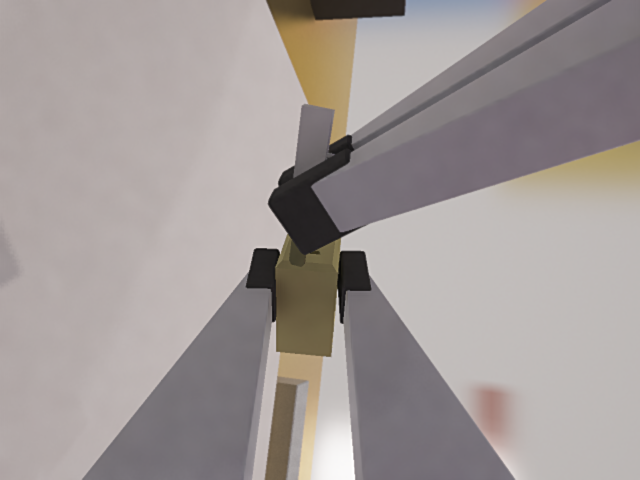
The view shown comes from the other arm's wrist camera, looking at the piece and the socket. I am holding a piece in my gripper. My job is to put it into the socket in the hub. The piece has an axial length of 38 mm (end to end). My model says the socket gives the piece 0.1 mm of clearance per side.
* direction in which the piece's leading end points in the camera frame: [-0.14, 0.86, 0.50]
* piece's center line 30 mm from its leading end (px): [313, 145]
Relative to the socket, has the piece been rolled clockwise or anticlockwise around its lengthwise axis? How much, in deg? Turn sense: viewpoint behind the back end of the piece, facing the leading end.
Hard to tell from this view: somewhere between 17.0° clockwise and 12.0° anticlockwise. A closer look or another angle would help.
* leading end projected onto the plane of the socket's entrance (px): [296, 290]
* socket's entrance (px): [313, 251]
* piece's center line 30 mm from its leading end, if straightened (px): [299, 142]
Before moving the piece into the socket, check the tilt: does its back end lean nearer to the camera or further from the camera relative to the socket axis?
nearer
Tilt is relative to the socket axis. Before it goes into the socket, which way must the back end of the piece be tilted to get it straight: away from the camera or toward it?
The back end must be tilted 2.0° away from the camera.
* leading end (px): [297, 264]
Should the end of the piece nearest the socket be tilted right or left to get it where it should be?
right
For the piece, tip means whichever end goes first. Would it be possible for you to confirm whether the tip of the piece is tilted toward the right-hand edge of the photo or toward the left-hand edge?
It is tilted toward the left-hand edge.
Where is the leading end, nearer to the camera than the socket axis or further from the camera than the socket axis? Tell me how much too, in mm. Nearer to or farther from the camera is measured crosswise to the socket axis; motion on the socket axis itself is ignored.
nearer, 20 mm
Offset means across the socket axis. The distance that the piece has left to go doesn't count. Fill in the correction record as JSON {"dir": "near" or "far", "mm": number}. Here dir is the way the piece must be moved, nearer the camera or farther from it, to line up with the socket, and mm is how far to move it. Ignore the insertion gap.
{"dir": "far", "mm": 20}
